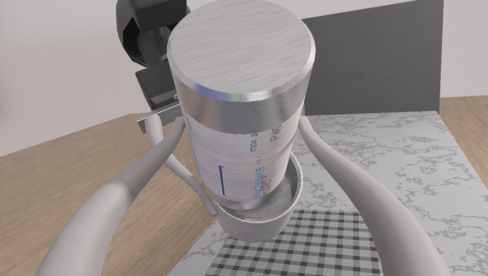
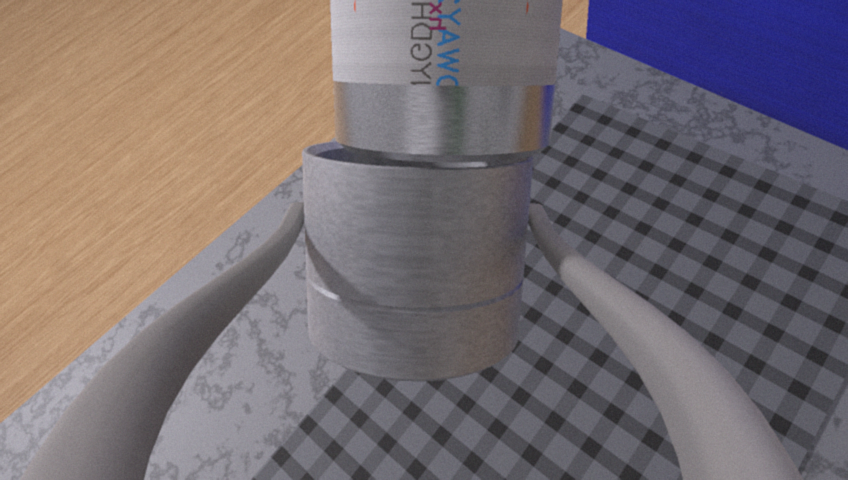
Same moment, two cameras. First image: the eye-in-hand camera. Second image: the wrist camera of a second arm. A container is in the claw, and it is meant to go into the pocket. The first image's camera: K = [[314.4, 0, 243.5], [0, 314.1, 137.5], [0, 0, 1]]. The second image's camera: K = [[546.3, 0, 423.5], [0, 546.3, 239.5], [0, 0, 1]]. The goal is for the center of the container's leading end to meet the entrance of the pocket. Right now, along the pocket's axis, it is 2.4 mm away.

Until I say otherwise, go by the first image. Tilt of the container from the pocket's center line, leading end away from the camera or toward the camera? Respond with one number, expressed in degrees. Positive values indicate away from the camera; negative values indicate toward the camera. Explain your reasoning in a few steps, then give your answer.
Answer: If it were straight, the container would be seen about 25° from end-on
It's seen about 26° from end-on
Its back end leans 26 - 25 = 1° away from the camera, so its leading end points toward the camera
Answer: -1
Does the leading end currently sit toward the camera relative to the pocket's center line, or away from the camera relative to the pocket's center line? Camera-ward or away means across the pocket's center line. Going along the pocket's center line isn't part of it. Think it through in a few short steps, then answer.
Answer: The first image: leading end at (241, 170), pocket at (255, 176)
The second image: leading end at (441, 145), pocket at (418, 150)
Let g be the gap along the axis, d the offset away from the first image's camera, and s the offset to the right in the first image
s ≈ -9.4 mm
In the first image it looks 3.3 mm out along the axis: 0.4 g + 0.91 d + 0.05 s = 3.3
In the second image it looks 1.5 mm out along the axis: 0.99 g - 0.11 d + 0.06 s = 1.5
Solving: g = 2.4 mm, d = 3.1 mm
Answer: away
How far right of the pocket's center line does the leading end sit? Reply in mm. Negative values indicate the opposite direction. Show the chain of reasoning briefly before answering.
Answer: Leading end at (241, 170), pocket at (255, 176)
Gap along the axis ≈ 2.4 mm
Pushed straight in, it lands at (242, 171)
Its miss has a component of 13.5 px left
Scale that way ≈ 1.44 px/mm
Offset = 13.5 / 1.44 = 9.4 mm
Answer: -9.4
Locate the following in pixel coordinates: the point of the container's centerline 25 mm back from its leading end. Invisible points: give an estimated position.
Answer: (241, 152)
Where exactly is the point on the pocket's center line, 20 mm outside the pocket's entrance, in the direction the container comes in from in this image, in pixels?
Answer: (256, 163)
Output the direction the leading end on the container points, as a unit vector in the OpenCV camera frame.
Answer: [0.00, 0.53, 0.85]
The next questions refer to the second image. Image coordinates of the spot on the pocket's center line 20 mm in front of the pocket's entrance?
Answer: (420, 78)
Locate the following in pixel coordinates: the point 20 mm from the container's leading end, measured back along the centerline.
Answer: (443, 69)
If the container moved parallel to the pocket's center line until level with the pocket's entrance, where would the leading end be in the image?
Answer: (441, 154)
